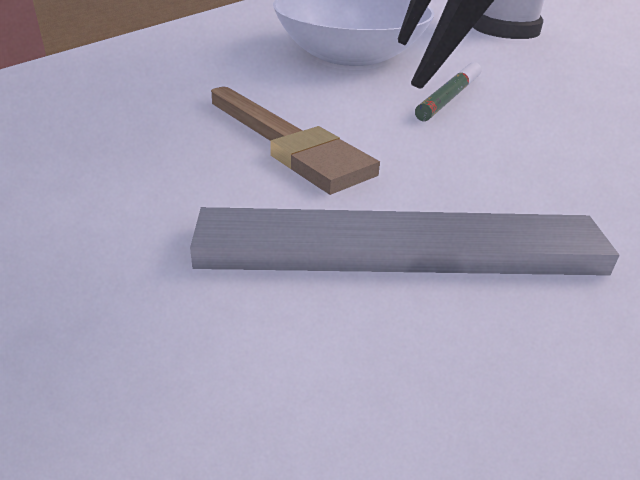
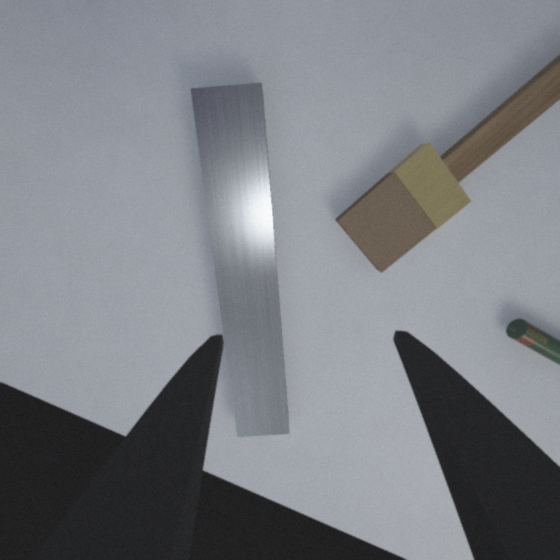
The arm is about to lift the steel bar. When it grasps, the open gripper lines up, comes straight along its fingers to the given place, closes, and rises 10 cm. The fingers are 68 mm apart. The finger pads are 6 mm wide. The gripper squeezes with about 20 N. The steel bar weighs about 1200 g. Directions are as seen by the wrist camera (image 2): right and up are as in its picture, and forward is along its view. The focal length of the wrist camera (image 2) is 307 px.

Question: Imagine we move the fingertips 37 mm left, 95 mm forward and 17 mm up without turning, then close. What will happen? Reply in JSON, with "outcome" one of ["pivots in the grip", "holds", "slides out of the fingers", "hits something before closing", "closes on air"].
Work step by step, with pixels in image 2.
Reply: Open fingertips: (195, 288) and (291, 286)
Their height above the table: 7 mm
Way in: clear.
The fingers overlap it by 9 mm from their tips.
Width at the pads: 41 mm
Once gripped, the pads press on it head-on.
Weight: about 1200 g
Center of mass: (248, 284)
The pads can hold that.
Answer: {"outcome": "holds"}

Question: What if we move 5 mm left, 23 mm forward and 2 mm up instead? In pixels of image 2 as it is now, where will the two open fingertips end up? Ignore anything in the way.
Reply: (220, 325) and (364, 322)

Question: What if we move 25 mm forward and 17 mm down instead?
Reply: (232, 363) and (374, 360)
